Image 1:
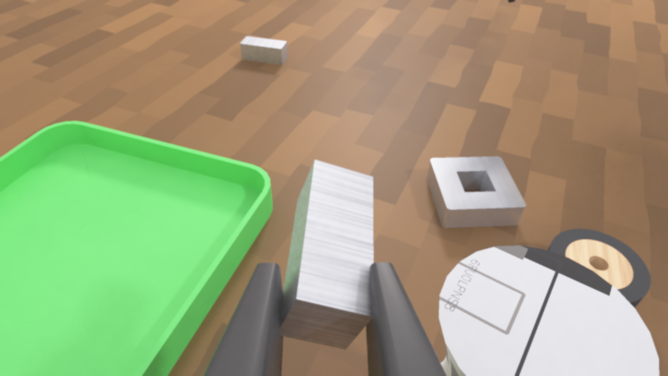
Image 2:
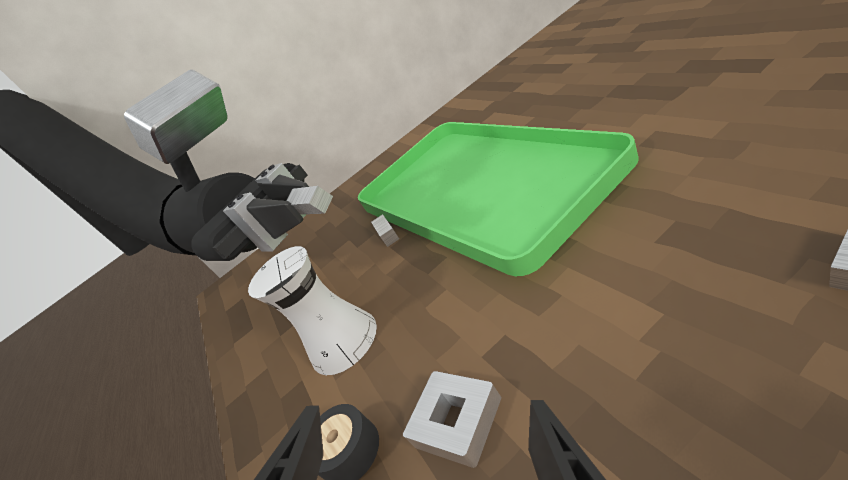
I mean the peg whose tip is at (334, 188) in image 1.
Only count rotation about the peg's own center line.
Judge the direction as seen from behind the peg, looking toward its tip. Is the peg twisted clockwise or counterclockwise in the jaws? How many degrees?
18 deg clockwise
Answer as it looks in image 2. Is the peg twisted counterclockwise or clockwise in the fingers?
Counterclockwise
